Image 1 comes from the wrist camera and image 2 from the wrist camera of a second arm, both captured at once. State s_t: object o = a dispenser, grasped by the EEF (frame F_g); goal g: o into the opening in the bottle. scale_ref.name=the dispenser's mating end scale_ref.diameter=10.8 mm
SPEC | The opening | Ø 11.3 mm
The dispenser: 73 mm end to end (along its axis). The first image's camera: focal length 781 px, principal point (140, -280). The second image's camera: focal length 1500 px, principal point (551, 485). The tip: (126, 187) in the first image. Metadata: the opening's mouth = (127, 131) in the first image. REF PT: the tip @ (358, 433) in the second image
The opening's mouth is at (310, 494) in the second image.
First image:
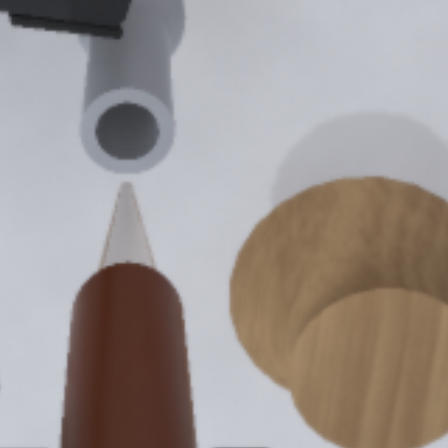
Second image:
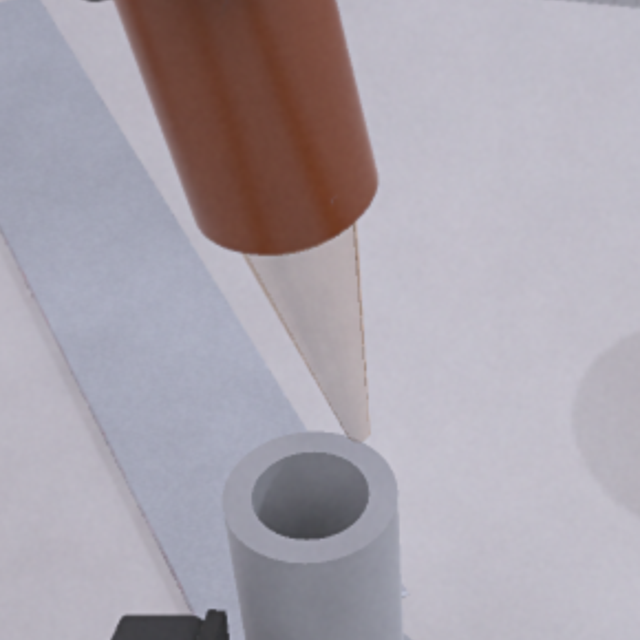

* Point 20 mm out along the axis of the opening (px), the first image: (125, 220)
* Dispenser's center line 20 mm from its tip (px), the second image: (310, 275)
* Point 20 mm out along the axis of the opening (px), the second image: (295, 343)
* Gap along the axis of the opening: 7.3 mm
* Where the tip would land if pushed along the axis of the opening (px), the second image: (362, 485)
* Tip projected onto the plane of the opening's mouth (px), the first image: (127, 157)
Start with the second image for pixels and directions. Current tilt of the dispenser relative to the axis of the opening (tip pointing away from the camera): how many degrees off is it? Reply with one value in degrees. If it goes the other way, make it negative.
0
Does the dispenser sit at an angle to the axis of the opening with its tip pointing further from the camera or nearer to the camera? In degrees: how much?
0°
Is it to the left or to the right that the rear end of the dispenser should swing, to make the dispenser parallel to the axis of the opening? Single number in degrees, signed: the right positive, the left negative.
9
